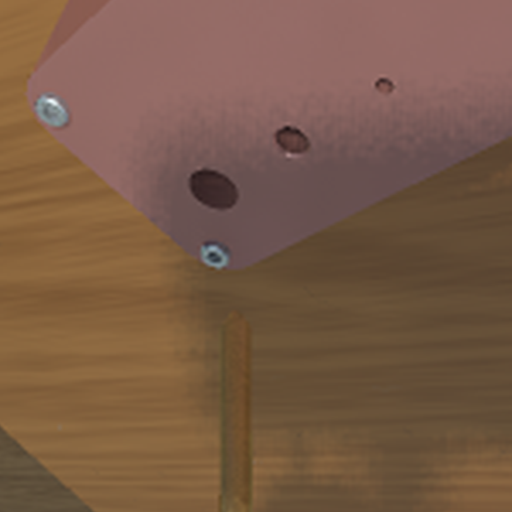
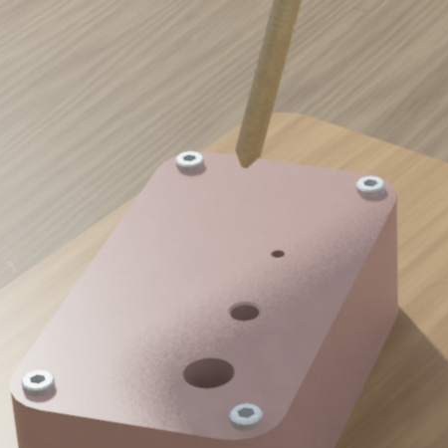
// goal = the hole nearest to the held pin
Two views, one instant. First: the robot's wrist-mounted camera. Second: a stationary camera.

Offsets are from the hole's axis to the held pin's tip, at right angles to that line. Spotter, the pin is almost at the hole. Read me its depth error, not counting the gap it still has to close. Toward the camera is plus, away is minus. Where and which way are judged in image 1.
-1.9 mm
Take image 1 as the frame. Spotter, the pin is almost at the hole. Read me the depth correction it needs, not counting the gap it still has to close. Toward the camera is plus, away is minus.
+1.9 mm
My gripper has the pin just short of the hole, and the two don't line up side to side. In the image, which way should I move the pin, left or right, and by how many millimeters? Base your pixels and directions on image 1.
Left, 1.0 mm
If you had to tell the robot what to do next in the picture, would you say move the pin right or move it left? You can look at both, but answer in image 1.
I'd say move it left.
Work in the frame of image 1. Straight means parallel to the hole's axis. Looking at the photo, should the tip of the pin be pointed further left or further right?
It should be pointed further right.
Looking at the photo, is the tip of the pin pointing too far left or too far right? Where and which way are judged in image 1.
It's pointing too far left.
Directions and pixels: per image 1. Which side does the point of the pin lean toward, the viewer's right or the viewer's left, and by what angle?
The viewer's left, 17°
